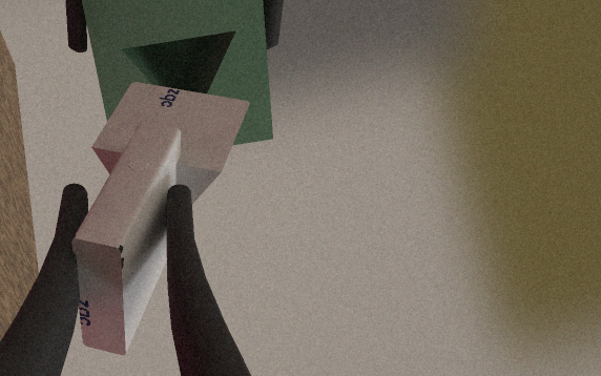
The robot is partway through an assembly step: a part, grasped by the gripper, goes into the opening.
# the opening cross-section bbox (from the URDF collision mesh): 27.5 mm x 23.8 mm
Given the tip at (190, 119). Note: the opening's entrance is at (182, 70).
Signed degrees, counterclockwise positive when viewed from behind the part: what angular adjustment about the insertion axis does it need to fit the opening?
+9
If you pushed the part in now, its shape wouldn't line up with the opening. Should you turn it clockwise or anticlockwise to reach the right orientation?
Turn it anticlockwise.
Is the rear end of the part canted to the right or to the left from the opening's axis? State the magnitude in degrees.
21° left
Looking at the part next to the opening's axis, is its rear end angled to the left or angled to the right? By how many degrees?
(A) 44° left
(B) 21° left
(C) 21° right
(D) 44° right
B
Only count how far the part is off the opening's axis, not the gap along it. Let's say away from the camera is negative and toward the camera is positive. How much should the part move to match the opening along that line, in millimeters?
+3.7 mm
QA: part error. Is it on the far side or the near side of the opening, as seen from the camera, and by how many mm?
Far side, 3.7 mm
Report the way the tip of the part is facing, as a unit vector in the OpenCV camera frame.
[0.30, -0.65, 0.70]
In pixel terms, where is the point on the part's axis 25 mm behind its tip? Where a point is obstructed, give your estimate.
(157, 186)
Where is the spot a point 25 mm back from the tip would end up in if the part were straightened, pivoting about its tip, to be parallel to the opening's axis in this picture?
(200, 176)
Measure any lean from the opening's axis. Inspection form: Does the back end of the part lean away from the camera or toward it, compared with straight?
The back end leans 4° away from the camera.
